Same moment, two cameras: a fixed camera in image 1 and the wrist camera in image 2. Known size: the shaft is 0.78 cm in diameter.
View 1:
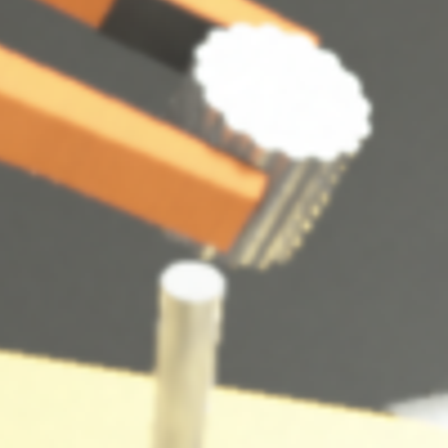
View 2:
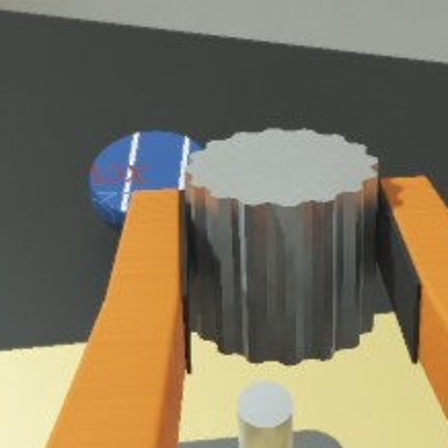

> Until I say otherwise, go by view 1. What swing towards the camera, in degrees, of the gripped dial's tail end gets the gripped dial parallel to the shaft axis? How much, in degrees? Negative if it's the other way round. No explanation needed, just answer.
-4.7

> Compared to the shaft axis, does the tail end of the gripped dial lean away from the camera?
no

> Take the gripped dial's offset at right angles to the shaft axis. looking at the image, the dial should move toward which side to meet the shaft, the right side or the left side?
the left side

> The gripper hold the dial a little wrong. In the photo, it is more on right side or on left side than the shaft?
Right side

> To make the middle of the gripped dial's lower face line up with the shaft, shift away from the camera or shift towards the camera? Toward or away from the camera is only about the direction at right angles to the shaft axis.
away

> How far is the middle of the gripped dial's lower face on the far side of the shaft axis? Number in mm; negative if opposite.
-3.2
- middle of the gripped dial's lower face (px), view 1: (217, 203)
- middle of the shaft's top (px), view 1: (192, 281)
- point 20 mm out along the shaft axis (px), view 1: (204, 160)
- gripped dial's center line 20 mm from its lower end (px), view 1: (279, 97)
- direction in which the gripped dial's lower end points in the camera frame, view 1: [-0.27, 0.66, 0.70]
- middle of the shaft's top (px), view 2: (264, 403)
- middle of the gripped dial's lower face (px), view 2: (282, 314)
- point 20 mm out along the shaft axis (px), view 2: (262, 310)
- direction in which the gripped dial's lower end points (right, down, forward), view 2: [0.05, 0.91, 0.42]
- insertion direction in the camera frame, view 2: [0.07, 0.71, 0.70]
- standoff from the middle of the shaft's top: 15.6 mm
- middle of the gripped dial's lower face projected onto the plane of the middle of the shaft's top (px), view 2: (283, 386)
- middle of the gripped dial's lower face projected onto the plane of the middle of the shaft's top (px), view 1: (208, 297)

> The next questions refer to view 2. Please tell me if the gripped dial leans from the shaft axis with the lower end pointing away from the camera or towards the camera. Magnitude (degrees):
towards, 19.7°

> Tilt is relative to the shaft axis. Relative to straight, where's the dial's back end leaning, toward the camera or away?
It's leaning away from the camera.
